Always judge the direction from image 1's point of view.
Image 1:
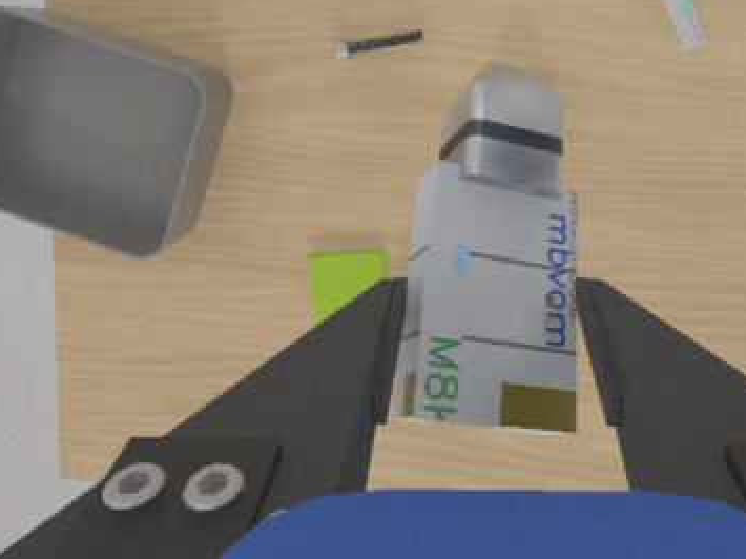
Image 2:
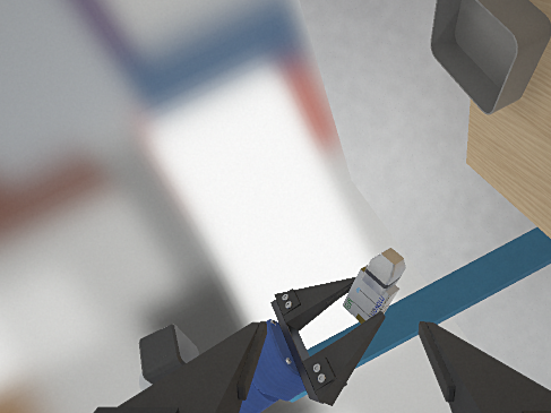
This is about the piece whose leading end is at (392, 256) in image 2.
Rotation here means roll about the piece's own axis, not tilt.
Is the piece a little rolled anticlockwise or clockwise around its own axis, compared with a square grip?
Clockwise

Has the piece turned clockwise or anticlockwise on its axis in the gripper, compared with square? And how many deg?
Clockwise, 22.1 deg

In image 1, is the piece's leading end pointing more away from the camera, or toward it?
Away
